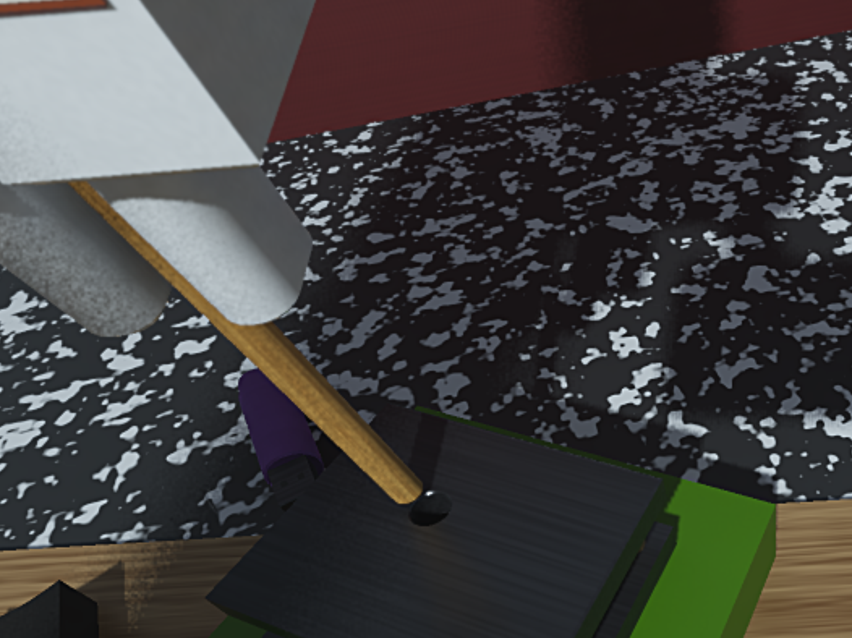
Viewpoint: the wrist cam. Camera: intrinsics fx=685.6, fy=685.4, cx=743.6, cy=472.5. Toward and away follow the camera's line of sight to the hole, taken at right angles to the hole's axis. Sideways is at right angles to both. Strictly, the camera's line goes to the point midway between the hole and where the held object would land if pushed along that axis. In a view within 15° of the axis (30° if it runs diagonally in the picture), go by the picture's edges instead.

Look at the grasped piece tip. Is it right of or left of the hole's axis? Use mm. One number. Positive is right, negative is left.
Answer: -1.2

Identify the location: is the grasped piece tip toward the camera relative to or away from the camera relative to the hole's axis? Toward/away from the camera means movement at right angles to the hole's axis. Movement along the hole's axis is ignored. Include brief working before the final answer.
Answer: Tip at (408,490), hole at (430,508)
Gap along the axis ≈ 1.9 mm
Pushed straight in, it lands at (413,498)
Its miss has a component of 17.7 px away from the camera
Scale that way ≈ 4.71 px/mm
Offset = 17.7 / 4.71 = 3.8 mm
Final answer: away

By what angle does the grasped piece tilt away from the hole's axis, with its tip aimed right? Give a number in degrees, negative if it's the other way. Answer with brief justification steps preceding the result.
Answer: Tip at (408,490)
30 mm back along its center line: (274,354)
If it were straight, that would be at (302,341)
The difference has a component of 30.9 px left
At about 9.3 px/mm, that's 30.9 / 9.3 = 3.3 mm
Its top leans asin(3.3 / 30) = 6° that way, so its tip points right
Final answer: 6
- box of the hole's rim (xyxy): [409, 492, 451, 525]
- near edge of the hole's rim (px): (439,521)
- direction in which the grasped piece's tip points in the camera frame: [0.13, 0.56, 0.82]
